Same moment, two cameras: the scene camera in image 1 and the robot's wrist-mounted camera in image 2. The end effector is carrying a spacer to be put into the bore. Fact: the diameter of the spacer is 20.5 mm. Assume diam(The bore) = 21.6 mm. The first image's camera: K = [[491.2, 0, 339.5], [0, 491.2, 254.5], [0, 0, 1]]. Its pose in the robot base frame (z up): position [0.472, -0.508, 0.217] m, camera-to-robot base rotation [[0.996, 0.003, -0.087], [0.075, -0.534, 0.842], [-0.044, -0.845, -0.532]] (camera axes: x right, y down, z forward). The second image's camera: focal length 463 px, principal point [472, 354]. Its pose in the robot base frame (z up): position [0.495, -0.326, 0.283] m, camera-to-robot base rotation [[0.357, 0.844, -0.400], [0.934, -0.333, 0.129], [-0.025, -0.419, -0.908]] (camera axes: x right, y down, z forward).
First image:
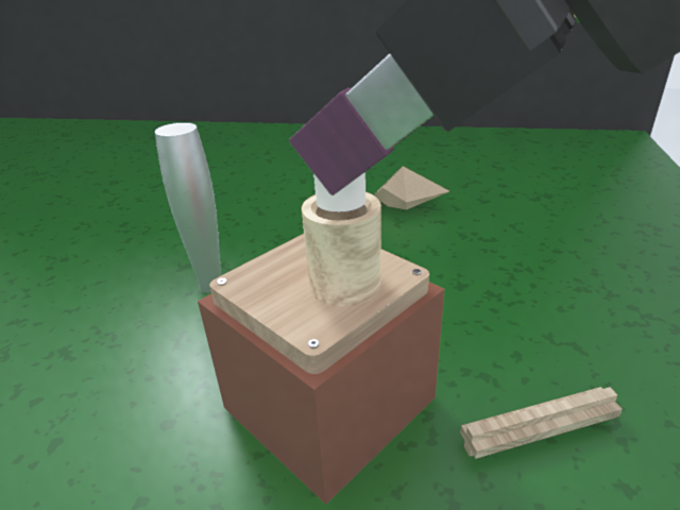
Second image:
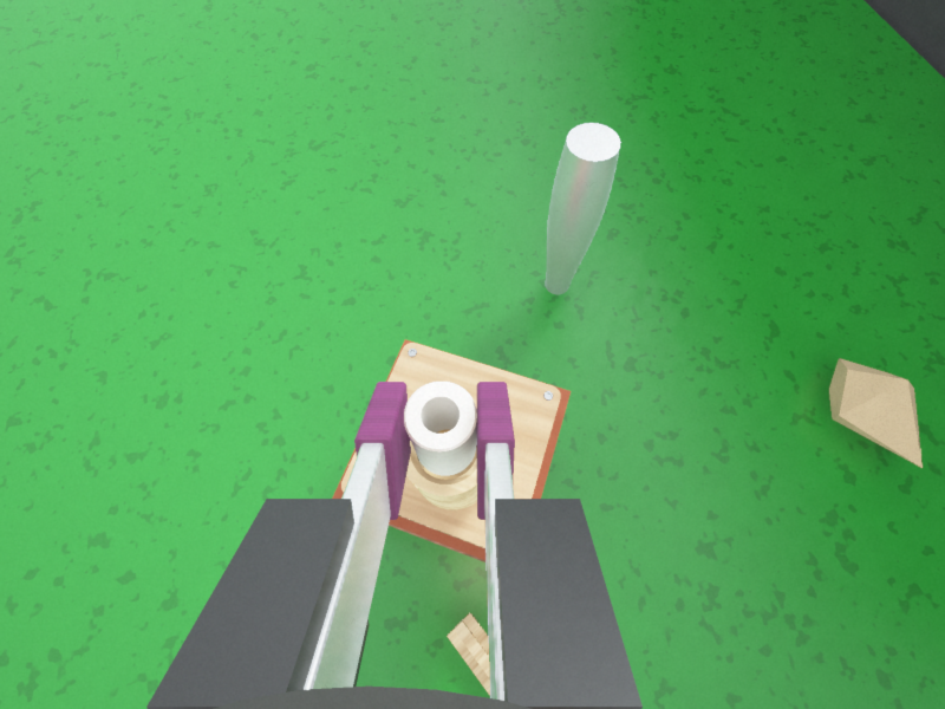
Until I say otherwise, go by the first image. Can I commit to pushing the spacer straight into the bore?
Yes. It's lined up and straight, so push it straight in.
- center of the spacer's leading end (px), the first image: [341, 201]
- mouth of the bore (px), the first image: [341, 205]
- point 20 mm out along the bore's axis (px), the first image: [339, 160]
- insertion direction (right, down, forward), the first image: [0.04, 0.85, 0.53]
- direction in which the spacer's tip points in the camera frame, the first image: [0.06, 0.86, 0.50]
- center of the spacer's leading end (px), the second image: [446, 445]
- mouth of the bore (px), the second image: [446, 446]
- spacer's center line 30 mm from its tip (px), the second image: [440, 416]
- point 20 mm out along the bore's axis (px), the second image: [441, 430]
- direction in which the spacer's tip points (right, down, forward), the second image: [0.00, 0.44, 0.90]
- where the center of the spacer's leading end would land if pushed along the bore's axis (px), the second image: [446, 446]
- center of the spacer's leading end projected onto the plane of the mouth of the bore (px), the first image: [341, 206]
